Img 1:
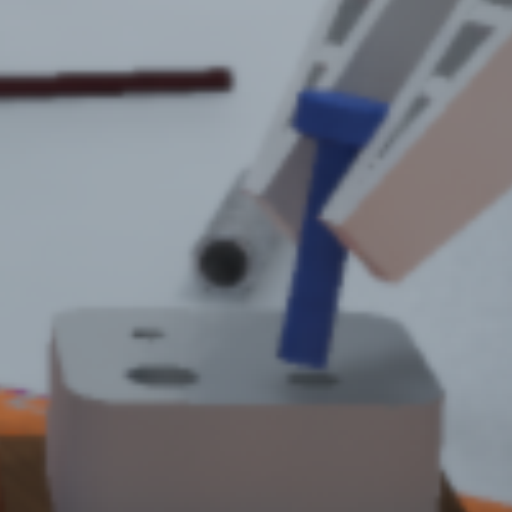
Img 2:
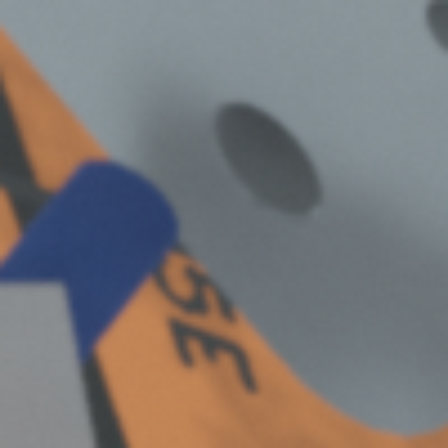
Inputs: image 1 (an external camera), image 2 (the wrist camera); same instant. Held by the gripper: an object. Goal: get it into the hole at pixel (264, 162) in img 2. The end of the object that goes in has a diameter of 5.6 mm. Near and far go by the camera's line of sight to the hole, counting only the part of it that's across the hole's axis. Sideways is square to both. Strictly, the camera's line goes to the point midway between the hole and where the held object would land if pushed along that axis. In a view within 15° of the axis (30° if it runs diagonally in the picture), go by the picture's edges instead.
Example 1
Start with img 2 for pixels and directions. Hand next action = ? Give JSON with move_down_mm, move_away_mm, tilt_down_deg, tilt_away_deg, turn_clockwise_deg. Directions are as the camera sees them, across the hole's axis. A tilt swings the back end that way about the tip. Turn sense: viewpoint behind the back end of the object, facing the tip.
{"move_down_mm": 2.6, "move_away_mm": -5.5, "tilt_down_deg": -9, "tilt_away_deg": 4, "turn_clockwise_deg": 0}
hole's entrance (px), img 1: [313, 378]
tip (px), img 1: [301, 361]
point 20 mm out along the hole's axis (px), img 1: [321, 204]
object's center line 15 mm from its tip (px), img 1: [327, 228]
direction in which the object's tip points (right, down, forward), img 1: [-0.19, 0.98, 0.03]
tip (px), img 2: [125, 205]
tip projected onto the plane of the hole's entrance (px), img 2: [177, 160]
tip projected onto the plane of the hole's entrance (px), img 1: [299, 392]
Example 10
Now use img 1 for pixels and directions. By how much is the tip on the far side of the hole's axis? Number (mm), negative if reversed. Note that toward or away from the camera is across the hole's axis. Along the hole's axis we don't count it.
-6
